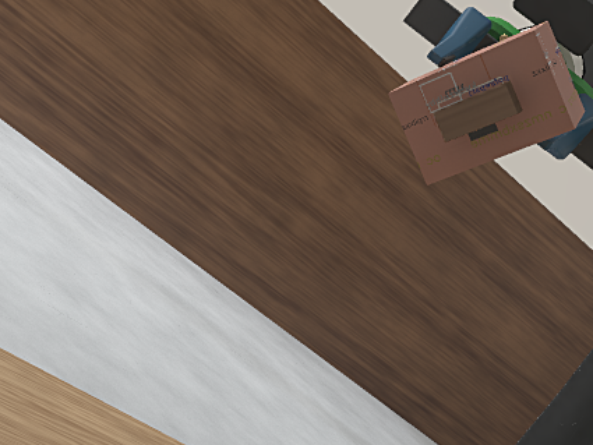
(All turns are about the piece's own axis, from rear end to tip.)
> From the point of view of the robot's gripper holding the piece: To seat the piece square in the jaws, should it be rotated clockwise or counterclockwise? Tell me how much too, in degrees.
Clockwise, 29 deg
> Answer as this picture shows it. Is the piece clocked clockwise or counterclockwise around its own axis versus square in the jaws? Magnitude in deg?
Clockwise, 29 deg
